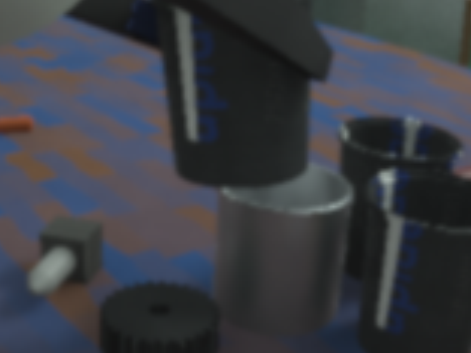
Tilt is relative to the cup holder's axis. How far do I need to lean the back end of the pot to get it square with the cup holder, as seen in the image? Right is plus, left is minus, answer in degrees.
5°
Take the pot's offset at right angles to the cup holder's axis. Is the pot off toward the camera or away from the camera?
toward the camera
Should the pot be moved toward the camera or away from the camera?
away from the camera
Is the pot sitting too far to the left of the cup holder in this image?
Yes
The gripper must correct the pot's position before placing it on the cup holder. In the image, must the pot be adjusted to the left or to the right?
To the right
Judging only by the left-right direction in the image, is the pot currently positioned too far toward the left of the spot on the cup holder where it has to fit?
Yes
